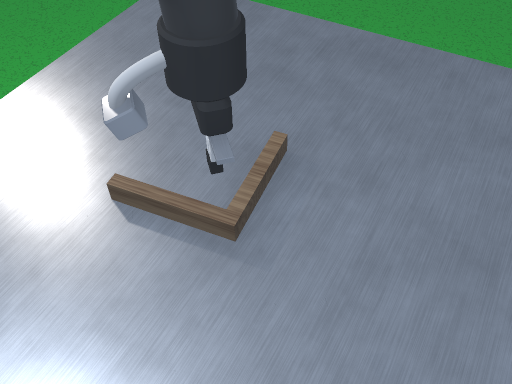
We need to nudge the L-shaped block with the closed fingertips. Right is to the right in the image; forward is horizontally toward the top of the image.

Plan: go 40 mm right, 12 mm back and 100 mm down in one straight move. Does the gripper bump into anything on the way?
Yes
